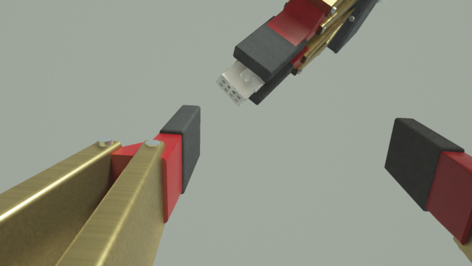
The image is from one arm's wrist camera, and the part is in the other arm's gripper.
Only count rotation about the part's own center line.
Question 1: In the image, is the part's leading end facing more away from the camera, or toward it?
Toward
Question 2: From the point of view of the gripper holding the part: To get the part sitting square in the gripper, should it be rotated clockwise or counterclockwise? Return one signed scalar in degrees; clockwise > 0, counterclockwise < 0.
14.0
